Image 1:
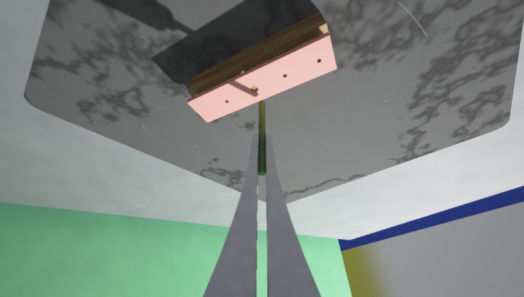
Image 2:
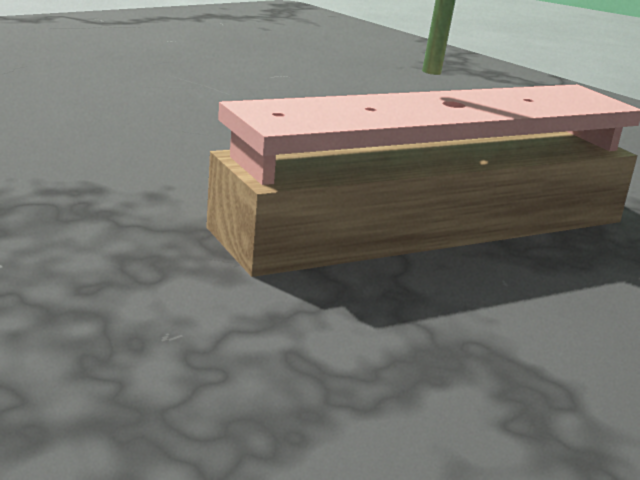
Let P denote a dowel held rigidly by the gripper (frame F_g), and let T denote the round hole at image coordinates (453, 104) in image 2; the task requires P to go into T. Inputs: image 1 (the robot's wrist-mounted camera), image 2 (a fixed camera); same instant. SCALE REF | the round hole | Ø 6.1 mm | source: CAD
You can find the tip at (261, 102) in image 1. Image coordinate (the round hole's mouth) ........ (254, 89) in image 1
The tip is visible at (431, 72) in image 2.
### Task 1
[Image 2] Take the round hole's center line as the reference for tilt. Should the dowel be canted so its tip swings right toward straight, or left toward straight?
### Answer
Right
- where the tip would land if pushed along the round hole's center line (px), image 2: (428, 94)
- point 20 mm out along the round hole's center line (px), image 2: (466, 27)
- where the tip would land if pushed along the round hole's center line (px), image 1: (261, 97)
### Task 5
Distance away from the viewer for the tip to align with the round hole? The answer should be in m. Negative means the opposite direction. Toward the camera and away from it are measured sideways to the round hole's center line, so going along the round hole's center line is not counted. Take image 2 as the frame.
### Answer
-0.0070
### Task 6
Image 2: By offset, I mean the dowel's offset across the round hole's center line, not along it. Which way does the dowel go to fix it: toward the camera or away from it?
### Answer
Toward the camera, 7.0 mm.
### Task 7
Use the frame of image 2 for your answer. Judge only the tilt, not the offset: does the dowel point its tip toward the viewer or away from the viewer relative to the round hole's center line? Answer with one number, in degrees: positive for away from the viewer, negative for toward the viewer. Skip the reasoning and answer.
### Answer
0
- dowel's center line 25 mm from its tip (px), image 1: (261, 126)
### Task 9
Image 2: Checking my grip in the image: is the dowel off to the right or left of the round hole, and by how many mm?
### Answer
Left, 7.1 mm
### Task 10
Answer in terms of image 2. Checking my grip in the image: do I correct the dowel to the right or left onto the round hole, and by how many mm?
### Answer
Right, 7.1 mm
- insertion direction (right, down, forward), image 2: [-0.10, 0.90, 0.42]
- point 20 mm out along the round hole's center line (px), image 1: (254, 107)
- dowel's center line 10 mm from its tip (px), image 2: (438, 34)
